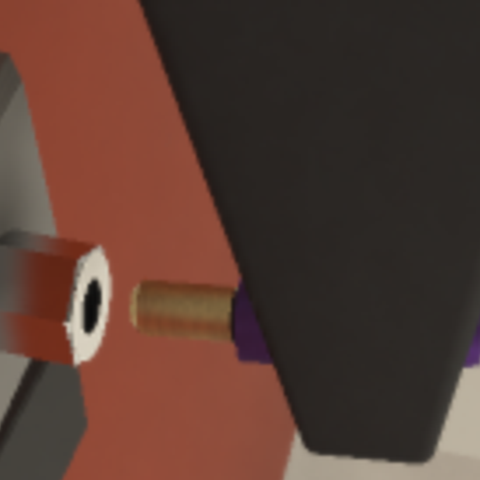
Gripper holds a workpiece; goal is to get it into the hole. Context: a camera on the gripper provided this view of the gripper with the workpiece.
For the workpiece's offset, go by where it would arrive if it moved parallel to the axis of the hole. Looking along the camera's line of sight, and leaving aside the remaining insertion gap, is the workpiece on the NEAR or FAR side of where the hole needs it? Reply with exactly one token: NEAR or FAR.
NEAR
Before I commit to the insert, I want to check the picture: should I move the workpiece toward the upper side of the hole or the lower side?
Move it toward the lower side in the picture.
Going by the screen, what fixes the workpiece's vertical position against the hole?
Bring it lower
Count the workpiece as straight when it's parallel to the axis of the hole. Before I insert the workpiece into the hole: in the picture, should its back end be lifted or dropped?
Dropped
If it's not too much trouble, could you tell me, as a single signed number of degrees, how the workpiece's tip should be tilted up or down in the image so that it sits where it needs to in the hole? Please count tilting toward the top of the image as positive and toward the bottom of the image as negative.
+5.9°
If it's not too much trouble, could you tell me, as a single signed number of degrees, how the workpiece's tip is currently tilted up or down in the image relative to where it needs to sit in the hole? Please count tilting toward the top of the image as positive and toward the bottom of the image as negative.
-5.9°
